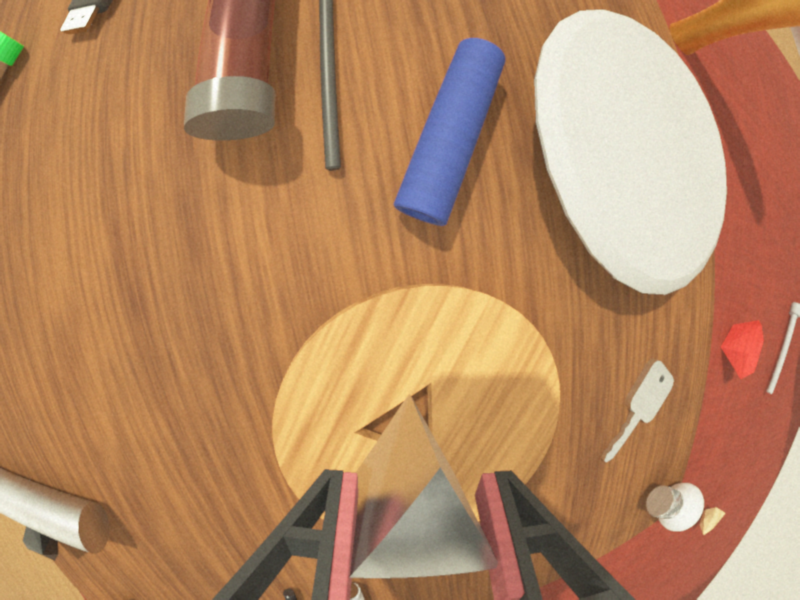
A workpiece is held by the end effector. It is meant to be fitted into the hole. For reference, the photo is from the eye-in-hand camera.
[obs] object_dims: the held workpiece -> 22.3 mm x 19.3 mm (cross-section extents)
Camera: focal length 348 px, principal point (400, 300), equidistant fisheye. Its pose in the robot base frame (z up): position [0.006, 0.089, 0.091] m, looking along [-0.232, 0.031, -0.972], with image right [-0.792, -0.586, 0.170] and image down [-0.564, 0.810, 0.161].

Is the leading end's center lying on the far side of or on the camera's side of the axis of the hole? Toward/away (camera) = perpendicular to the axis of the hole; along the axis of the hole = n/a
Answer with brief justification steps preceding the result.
Leading end at (406, 448), hole at (406, 426)
Gap along the axis ≈ 17.7 mm
Pushed straight in, it lands at (393, 412)
Its miss has a component of 18.0 px towards the camera
Scale that way ≈ 3.18 px/mm
Offset = 18.0 / 3.18 = 5.7 mm
So: camera's side
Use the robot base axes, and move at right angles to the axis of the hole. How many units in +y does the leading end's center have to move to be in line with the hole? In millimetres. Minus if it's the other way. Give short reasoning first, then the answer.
Move right ≈ 1.8 mm, along [-0.59, -0.81, 0.00]
Move away from the camera ≈ 5.7 mm, along [-0.81, 0.59, 0.00]
y: 1.8 × -0.81 + 5.7 × 0.59 = 1.9 mm
So: 1.9
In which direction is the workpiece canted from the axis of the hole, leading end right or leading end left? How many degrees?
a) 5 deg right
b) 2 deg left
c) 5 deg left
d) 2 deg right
d
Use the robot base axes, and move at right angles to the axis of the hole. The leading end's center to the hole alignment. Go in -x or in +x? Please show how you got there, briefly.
Move right ≈ 1.8 mm, along [-0.59, -0.81, 0.00]
Move away from the camera ≈ 5.7 mm, along [-0.81, 0.59, 0.00]
x: 1.8 × -0.59 + 5.7 × -0.81 = -5.7 mm
So: -x
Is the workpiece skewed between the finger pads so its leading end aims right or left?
left
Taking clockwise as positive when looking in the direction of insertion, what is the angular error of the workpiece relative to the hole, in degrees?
-24°
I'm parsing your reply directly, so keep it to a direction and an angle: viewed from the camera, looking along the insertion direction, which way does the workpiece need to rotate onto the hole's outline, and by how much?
clockwise 24°
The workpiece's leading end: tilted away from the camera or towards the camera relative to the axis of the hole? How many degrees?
away, 9 deg
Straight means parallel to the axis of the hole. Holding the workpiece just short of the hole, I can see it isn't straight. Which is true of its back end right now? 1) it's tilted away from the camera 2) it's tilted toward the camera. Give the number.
2
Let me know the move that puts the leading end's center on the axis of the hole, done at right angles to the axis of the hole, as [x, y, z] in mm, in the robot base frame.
[-5.6, 1.9, 0.0]
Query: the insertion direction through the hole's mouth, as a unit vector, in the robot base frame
[0.00, 0.00, -1.00]
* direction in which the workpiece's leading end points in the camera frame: [-0.09, -0.02, 1.00]
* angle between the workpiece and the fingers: 23 deg
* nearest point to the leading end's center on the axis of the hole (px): (421, 464)
